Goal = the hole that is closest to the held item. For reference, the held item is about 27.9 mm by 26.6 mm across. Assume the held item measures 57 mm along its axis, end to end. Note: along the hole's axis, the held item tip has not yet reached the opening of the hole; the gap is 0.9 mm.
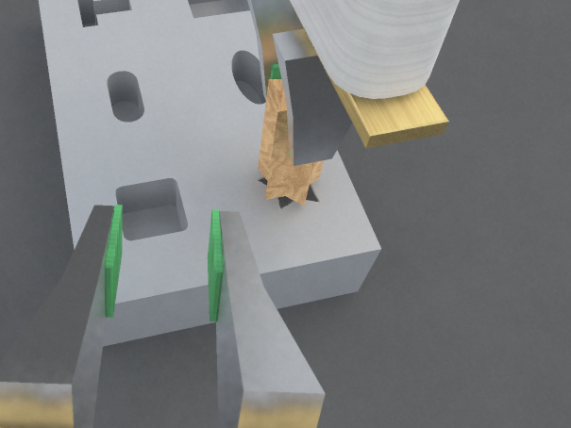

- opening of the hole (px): (291, 182)
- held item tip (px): (287, 181)
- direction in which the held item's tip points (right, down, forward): [0.00, 0.62, 0.78]
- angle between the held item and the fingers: 0 deg
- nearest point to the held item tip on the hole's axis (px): (291, 181)
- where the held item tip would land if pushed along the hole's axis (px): (286, 182)

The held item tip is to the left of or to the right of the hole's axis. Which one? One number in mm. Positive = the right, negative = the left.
-1.9

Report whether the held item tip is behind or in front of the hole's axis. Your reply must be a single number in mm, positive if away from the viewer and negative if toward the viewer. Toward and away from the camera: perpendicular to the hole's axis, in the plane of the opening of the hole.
-0.7

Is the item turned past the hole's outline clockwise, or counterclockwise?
clockwise

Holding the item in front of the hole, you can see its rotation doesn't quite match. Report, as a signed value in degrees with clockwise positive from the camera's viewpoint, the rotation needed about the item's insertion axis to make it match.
-24 degrees

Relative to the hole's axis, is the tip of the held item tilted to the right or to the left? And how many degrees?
right, 2 deg
